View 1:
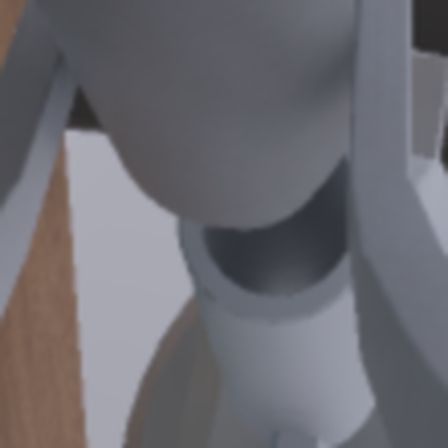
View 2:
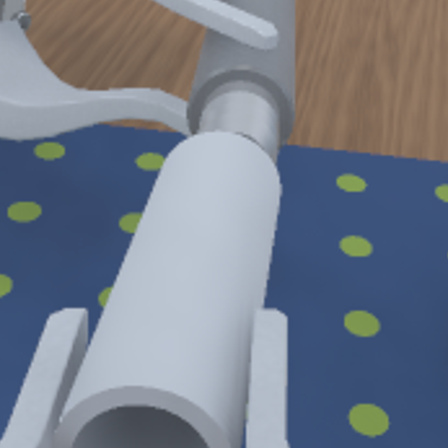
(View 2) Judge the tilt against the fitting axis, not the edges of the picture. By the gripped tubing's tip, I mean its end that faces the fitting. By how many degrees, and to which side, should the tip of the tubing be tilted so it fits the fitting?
4° to the left

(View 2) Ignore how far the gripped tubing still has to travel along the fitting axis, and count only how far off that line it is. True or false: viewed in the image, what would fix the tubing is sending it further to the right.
True

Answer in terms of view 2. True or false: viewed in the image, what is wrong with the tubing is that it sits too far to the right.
False

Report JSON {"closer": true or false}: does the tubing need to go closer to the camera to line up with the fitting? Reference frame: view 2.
{"closer": false}

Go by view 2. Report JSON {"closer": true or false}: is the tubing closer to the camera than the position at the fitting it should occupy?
{"closer": true}

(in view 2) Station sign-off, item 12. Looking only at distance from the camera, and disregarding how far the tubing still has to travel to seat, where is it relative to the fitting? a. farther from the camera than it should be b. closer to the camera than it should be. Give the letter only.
b
